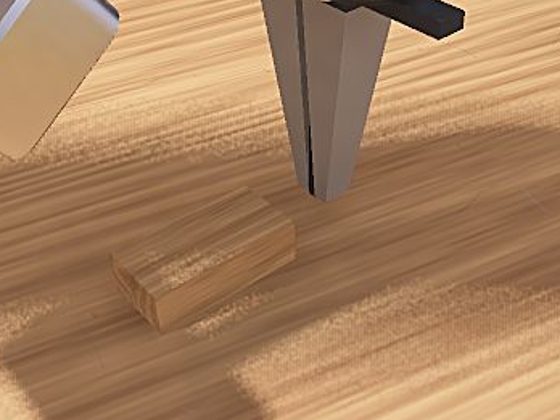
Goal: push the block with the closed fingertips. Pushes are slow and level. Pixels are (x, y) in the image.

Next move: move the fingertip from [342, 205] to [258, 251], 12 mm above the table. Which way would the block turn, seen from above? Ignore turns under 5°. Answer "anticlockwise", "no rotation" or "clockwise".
clockwise
